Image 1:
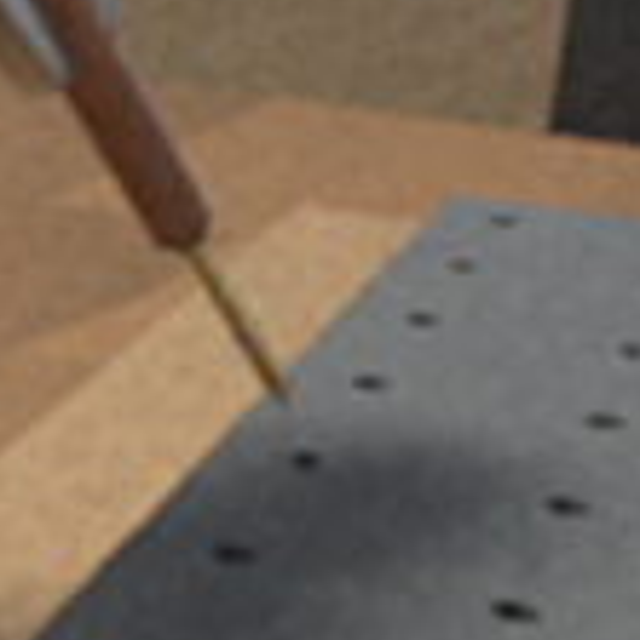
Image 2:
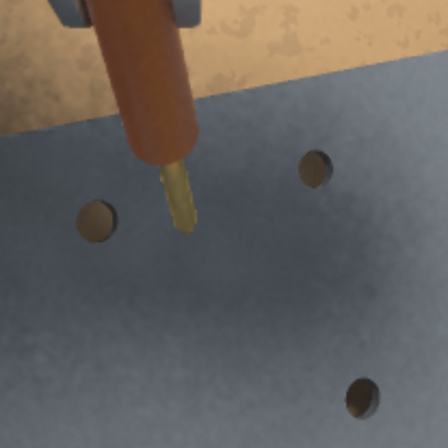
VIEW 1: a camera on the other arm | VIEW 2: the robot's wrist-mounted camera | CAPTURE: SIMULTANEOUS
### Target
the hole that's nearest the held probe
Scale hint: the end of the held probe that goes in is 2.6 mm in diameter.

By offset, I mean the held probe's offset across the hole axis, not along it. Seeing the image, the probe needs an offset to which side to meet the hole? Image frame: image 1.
The left

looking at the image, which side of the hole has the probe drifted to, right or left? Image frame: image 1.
right

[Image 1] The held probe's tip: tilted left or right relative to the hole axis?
right

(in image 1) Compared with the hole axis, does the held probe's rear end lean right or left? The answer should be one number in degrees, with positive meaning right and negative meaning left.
-31.4

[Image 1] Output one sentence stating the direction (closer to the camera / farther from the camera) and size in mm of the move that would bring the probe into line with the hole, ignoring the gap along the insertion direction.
Move it 4.6 mm closer to the camera.

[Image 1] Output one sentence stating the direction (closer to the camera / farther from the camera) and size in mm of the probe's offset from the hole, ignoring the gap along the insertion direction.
The probe is 4.6 mm farther from the camera.

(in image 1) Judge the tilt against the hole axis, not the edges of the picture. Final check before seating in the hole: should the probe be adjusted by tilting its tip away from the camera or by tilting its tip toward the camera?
It should be adjusted by tilting its tip 12.6° toward the camera.

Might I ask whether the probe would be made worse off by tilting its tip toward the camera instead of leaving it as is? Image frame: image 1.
No

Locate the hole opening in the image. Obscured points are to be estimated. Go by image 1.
(233, 553)

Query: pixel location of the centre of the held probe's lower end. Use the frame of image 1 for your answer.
(291, 409)

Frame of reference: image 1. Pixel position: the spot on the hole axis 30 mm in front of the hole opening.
(259, 291)

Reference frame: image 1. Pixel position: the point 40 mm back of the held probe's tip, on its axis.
(107, 103)

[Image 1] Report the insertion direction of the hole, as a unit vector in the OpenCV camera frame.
[-0.01, 0.89, 0.45]

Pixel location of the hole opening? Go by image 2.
(97, 221)

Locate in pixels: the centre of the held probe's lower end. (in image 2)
(188, 234)

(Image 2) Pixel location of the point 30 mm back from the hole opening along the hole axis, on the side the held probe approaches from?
(178, 212)

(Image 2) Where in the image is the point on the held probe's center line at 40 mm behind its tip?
(142, 47)

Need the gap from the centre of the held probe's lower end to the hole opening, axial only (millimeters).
15.6 mm

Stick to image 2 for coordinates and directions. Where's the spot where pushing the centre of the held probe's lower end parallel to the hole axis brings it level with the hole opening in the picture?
(146, 236)

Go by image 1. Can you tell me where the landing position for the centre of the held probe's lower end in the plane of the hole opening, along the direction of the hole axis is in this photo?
(277, 540)
